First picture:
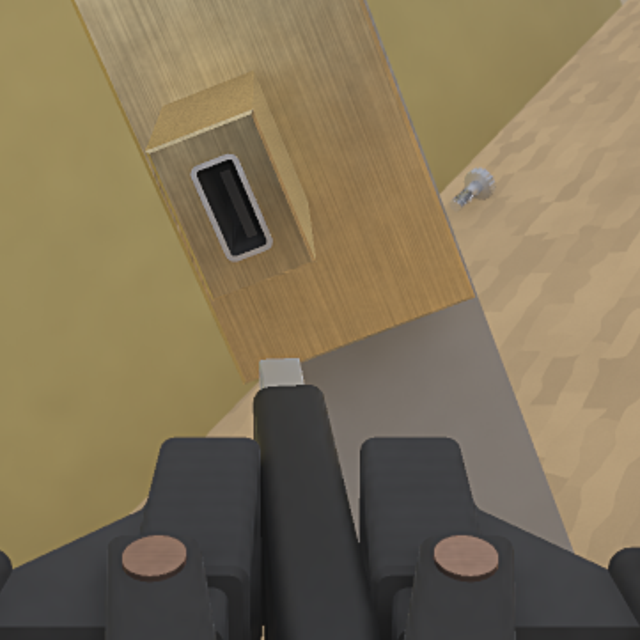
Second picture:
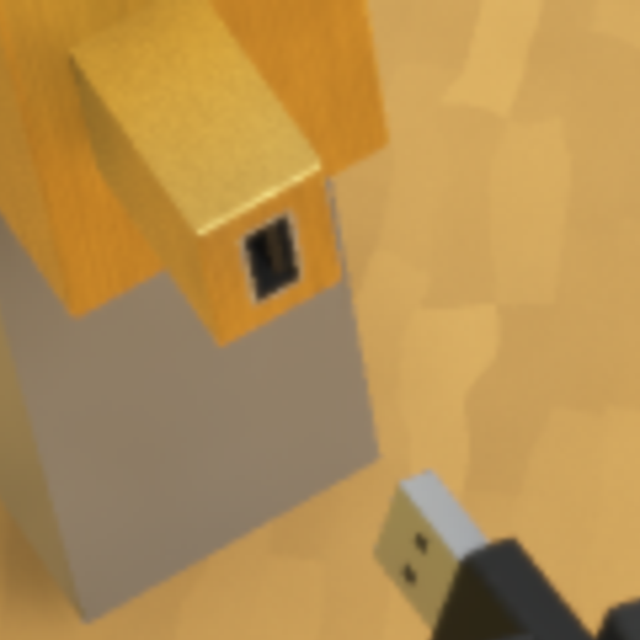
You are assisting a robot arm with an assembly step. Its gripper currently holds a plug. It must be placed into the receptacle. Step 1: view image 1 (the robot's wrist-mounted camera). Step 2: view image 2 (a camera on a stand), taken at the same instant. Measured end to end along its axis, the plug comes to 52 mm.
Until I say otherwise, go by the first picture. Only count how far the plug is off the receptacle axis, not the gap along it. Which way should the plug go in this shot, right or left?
It should go left.
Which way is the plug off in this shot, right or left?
It's off to the right.
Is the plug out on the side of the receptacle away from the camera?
Yes
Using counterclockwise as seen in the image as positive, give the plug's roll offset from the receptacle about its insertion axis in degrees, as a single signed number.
-21
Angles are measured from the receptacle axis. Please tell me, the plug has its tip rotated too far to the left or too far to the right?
Too far to the left.
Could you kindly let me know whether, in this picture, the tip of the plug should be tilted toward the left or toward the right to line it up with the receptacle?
The tip should be tilted toward the right.
